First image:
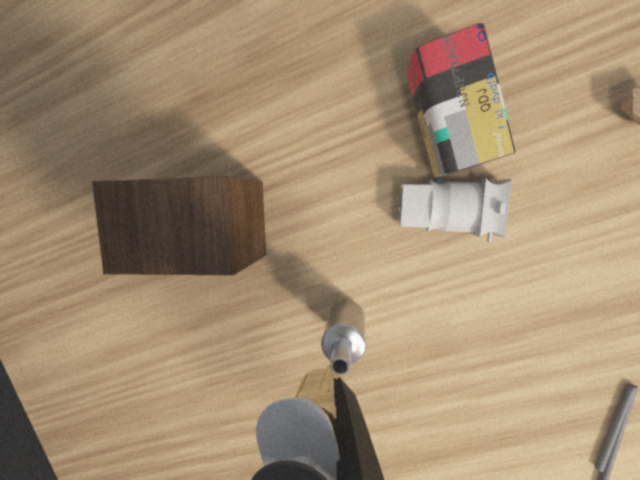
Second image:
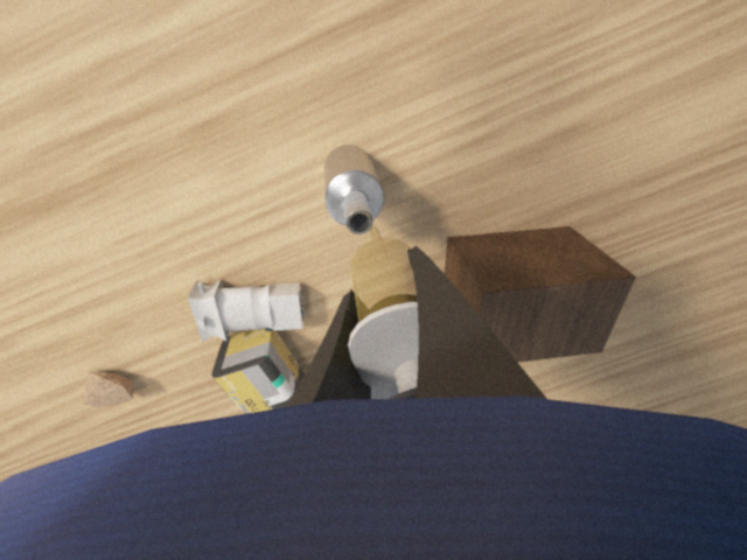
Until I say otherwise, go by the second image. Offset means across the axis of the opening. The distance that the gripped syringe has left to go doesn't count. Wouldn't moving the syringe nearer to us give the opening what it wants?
Yes
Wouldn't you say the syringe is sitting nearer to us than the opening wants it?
No
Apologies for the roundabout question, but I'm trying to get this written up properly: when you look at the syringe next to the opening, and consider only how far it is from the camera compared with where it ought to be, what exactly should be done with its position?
Move it closer to the camera
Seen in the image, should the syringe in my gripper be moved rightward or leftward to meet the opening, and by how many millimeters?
Leftward, 4.8 mm
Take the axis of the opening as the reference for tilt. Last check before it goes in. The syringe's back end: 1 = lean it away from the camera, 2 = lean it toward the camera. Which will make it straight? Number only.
2
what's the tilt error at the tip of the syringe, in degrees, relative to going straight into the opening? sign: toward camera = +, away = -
+5.0°
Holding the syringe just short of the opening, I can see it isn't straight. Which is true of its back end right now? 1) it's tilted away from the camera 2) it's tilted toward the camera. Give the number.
1
